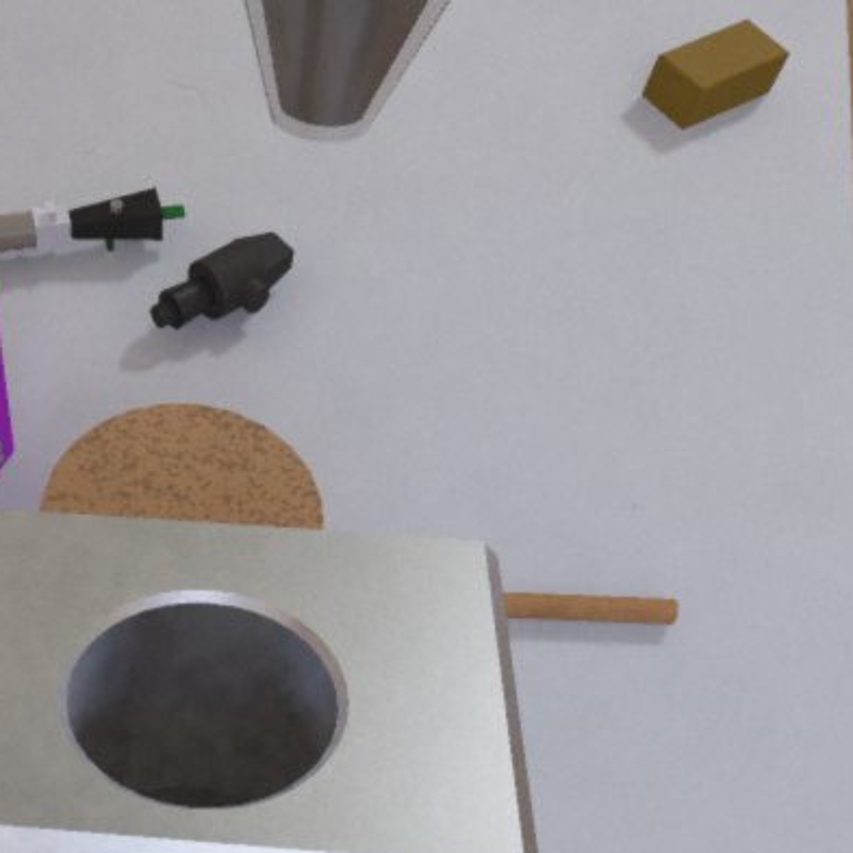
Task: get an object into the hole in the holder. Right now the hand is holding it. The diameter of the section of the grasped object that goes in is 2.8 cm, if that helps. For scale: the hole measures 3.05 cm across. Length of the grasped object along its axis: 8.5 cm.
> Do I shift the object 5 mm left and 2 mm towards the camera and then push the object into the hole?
No. Tilt the object's tail end 3° left, pivoting on its tip. Then make that move, and guide it straight in.
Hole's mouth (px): (202, 691)
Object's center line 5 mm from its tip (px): (333, 40)
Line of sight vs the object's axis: 68°
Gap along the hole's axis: 59 mm
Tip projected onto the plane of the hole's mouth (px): (249, 684)
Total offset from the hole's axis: 5 mm
